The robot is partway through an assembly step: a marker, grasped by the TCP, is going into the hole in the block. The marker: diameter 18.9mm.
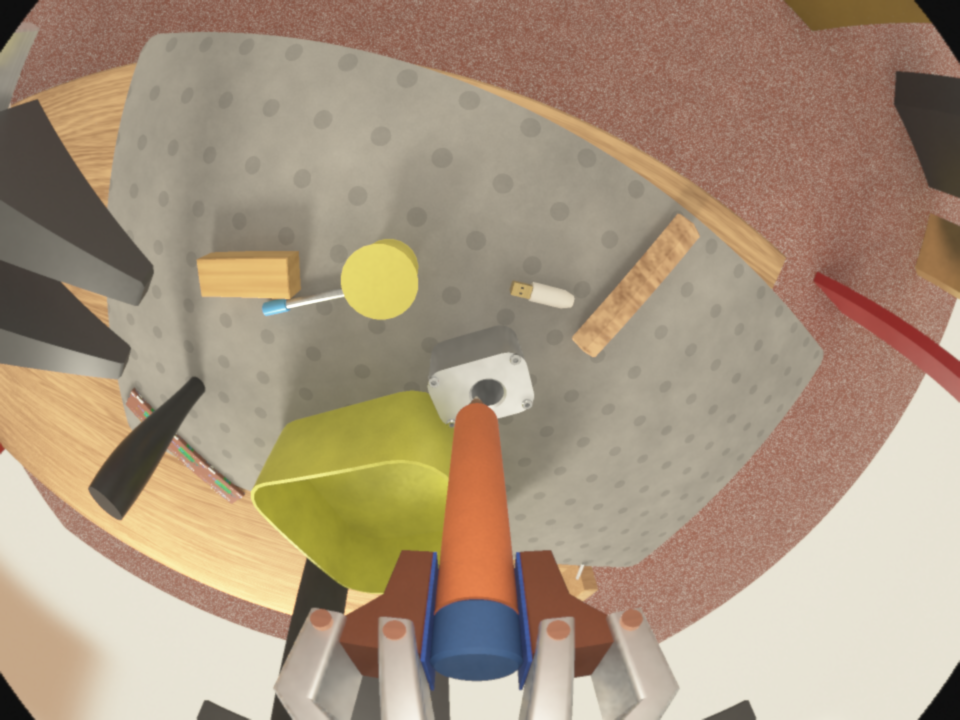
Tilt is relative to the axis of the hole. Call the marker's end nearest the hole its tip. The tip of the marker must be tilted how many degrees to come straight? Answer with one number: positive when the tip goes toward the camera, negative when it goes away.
+12°
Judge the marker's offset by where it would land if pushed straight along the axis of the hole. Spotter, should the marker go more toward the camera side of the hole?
No
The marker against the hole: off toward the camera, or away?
toward the camera
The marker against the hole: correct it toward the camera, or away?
away
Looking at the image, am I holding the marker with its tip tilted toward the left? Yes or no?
No
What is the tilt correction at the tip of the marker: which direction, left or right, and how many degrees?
Left, 2°
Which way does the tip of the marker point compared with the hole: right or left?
Right
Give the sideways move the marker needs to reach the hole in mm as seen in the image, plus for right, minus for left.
+6.4 mm
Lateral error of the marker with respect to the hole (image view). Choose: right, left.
Left
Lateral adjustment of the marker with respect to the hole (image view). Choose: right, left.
Right
